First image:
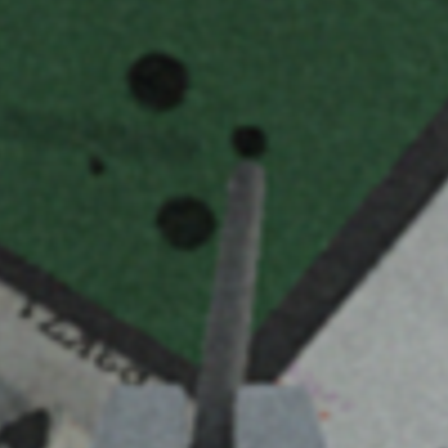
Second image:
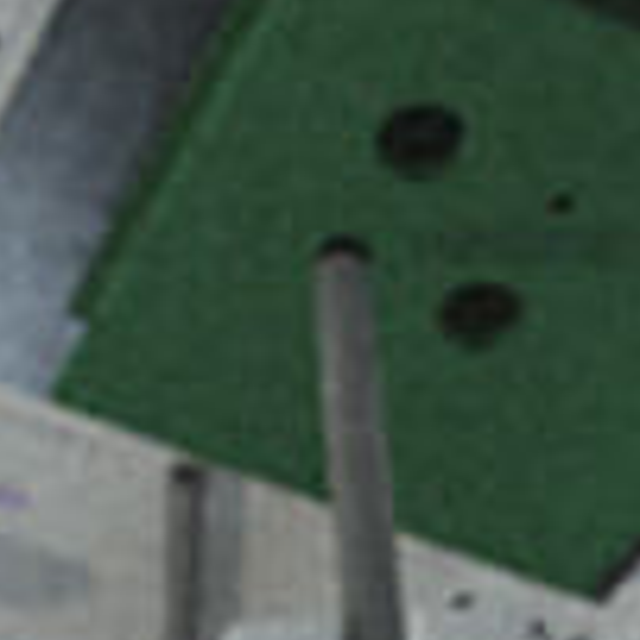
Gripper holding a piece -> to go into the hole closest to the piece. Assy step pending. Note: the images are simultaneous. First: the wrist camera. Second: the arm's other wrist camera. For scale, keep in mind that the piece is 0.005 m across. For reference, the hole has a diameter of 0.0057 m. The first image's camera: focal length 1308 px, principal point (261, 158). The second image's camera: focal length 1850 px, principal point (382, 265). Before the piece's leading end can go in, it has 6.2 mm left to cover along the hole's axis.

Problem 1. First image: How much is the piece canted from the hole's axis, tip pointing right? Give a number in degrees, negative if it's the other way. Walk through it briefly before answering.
Tip at (248, 176)
50 mm back along its center line: (220, 389)
If it were straight, that would be at (249, 354)
The difference has a component of 29.2 px left
At about 8.97 px/mm, that's 29.2 / 8.97 = 3.3 mm
Its rear end leans asin(3.3 / 50) = 4° that way, so its tip points right
Answer: 4
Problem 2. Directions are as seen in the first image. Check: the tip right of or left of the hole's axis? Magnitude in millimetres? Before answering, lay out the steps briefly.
Tip at (248, 176), hole at (247, 143)
Gap along the axis ≈ 6.2 mm
Pushed straight in, it lands at (247, 160)
Its miss has a component of 0.1 px right
Scale that way ≈ 6.67 px/mm
Offset = 0.1 / 6.67 = 0.0 mm
Answer: 0.0 mm
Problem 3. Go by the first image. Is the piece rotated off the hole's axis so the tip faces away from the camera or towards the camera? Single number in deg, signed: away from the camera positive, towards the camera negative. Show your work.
If it were straight, the piece would be seen about 23° from end-on
It's seen about 29° from end-on
Its rear end leans 29 - 23 = 6° away from the camera, so its tip points towards the camera
Answer: -6
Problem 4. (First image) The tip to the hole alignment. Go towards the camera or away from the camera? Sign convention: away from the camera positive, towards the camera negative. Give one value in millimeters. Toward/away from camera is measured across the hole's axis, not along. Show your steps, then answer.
The first image: tip at (248, 176), hole at (247, 143)
The second image: tip at (341, 274), hole at (345, 259)
Let g be the gap along the axis, d the offset away from the first image's camera, and s the offset to the right in the first image
s ≈ 0.0 mm
In the first image it looks 4.9 mm out along the axis: 0.37 g + 0.93 d = 4.9
In the second image it looks 1.5 mm out along the axis: 0.6 g - 0.79 d + 0.12 s = 1.5
Solving: g = 6.2 mm, d = 2.8 mm
Answer: -2.8
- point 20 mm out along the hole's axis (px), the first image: (248, 198)
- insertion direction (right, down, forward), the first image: [-0.01, -0.38, 0.93]
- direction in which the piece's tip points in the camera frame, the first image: [0.05, -0.46, 0.88]
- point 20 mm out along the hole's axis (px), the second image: (345, 383)
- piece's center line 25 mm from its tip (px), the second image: (354, 418)
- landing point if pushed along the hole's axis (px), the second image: (341, 238)
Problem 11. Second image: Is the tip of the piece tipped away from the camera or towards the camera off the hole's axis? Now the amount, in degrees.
6° away
